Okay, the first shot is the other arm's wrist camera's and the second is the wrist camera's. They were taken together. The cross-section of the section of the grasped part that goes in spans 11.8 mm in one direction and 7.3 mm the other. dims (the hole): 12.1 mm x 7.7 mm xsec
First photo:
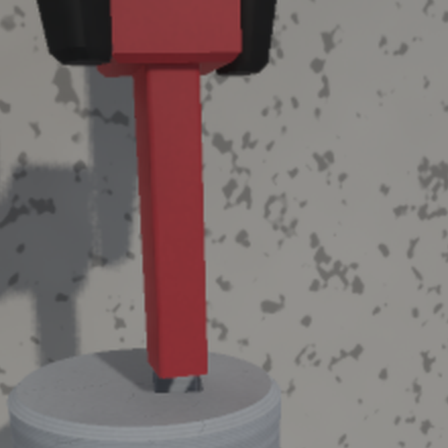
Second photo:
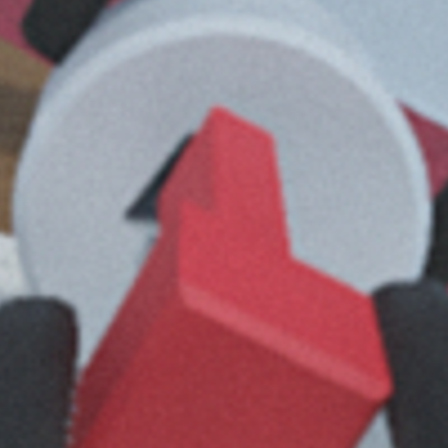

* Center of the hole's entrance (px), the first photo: (177, 380)
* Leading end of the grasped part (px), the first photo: (176, 367)
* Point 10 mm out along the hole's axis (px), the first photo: (175, 318)
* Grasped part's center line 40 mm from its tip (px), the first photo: (165, 77)
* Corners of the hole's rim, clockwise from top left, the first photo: (152, 370), (198, 368), (204, 391), (153, 393)
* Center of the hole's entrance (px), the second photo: (184, 195)
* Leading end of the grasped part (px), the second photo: (217, 169)
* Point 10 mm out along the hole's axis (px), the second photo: (185, 224)
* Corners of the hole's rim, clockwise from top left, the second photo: (190, 127), (250, 171), (178, 262), (118, 219)
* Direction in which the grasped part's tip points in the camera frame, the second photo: [-0.04, -0.32, 0.95]
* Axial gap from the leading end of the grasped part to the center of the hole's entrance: 3.7 mm
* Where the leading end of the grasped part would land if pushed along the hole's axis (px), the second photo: (216, 159)
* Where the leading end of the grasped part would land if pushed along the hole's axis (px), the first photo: (177, 390)
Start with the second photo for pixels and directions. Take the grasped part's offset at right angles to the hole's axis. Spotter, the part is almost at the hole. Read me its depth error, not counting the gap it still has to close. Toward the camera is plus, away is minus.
+3.6 mm
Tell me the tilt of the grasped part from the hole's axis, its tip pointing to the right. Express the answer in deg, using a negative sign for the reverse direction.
+1.0
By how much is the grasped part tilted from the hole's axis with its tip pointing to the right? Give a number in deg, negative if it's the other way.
+1.0
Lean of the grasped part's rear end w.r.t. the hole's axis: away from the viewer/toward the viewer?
Away
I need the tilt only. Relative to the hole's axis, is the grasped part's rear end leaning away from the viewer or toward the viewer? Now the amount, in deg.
Away, 2.6°
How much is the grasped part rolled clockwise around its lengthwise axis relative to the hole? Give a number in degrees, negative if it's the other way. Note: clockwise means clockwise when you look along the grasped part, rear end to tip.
-8.6
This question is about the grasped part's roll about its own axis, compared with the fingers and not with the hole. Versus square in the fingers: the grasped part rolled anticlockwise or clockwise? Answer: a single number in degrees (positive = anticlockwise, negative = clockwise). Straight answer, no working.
-31.2
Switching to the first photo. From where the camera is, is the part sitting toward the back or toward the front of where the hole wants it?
front
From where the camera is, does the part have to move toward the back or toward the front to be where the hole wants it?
back
